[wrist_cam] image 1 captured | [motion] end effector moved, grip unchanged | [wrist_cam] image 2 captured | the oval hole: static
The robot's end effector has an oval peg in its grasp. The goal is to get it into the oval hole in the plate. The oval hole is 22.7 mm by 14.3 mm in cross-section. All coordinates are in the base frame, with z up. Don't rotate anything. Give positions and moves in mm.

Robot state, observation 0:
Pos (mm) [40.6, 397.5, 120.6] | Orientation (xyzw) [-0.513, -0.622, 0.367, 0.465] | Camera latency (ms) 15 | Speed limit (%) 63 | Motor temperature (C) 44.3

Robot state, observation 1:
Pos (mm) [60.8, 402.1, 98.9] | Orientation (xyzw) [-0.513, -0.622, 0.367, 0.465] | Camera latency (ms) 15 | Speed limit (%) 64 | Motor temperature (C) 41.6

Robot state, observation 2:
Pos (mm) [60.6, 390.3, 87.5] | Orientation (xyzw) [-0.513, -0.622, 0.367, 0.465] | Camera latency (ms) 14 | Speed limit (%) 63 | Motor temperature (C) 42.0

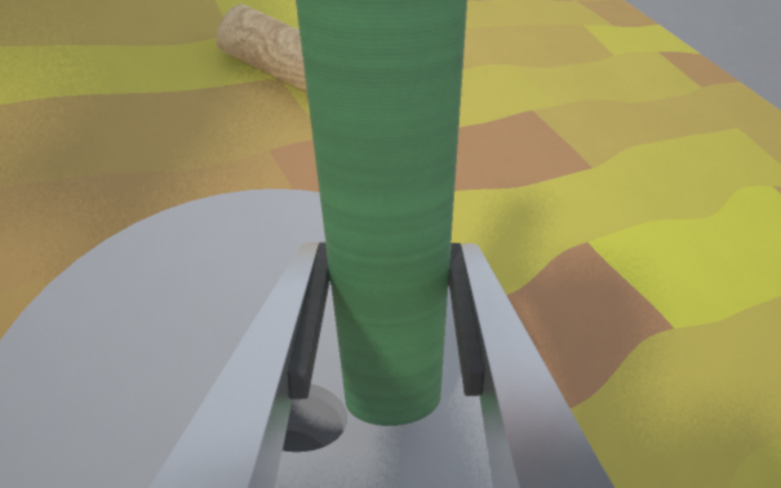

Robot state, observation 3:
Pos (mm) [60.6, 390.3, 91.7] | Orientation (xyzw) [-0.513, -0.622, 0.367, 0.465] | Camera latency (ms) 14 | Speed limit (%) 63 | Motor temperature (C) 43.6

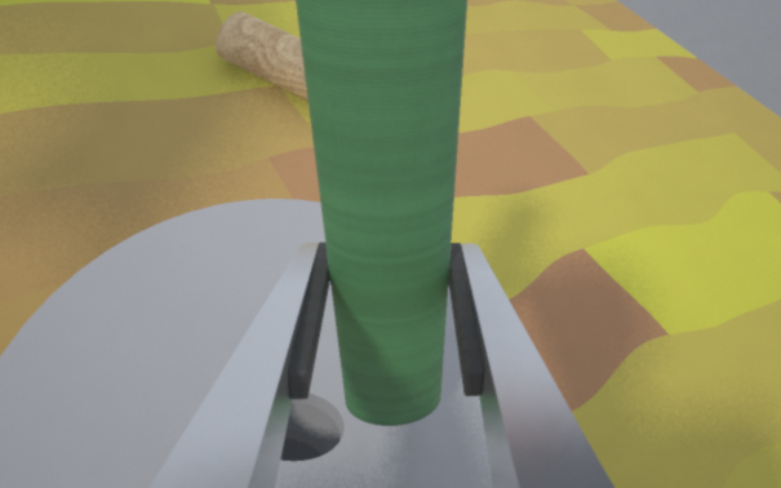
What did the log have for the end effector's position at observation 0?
[40.6, 397.5, 120.6]

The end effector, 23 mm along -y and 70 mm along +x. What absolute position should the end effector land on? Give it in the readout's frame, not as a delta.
[130.6, 367.3, 91.7]
